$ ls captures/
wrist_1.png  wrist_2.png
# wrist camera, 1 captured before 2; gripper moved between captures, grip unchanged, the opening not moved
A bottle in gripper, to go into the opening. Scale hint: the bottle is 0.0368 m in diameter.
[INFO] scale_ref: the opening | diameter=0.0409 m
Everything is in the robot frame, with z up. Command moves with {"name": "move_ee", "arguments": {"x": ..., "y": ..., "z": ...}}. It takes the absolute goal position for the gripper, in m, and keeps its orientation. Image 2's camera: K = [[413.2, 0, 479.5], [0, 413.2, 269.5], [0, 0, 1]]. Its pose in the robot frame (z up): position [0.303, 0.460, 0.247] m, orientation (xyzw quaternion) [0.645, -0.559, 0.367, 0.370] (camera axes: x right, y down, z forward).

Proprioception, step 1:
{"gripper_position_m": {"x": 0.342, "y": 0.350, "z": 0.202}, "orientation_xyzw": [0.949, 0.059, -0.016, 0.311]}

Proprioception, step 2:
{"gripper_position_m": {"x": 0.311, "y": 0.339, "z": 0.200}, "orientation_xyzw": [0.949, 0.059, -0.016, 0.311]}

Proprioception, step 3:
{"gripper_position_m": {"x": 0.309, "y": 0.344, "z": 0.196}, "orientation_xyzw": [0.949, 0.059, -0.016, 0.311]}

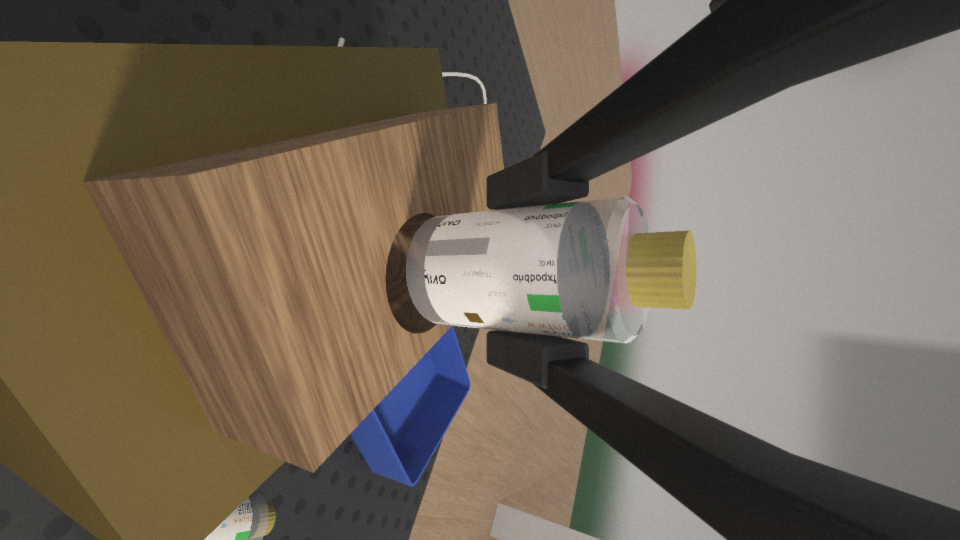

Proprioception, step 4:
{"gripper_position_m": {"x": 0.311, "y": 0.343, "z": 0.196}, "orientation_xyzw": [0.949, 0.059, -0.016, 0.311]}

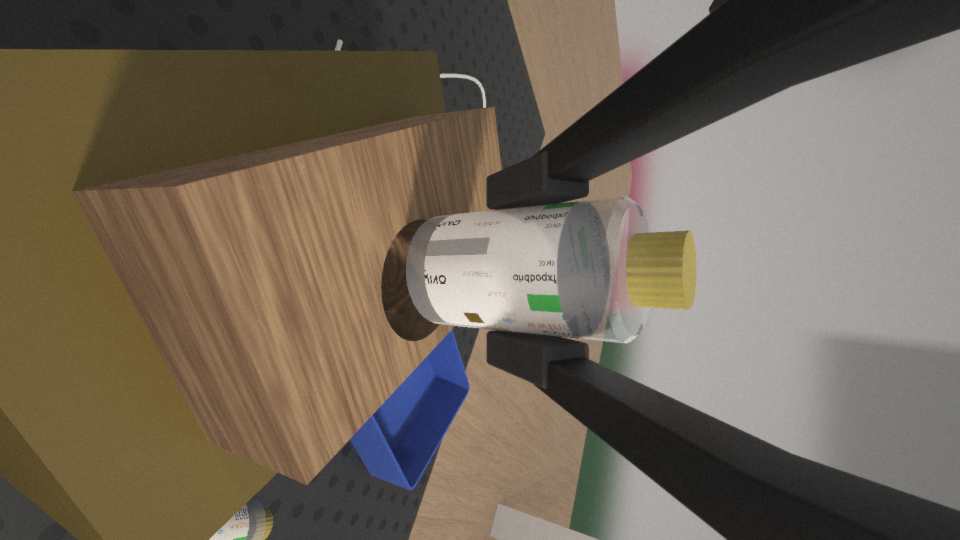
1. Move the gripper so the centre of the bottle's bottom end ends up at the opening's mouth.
{"name": "move_ee", "arguments": {"x": 0.307, "y": 0.348, "z": 0.192}}
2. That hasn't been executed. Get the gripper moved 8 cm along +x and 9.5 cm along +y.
{"name": "move_ee", "arguments": {"x": 0.391, "y": 0.438, "z": 0.196}}
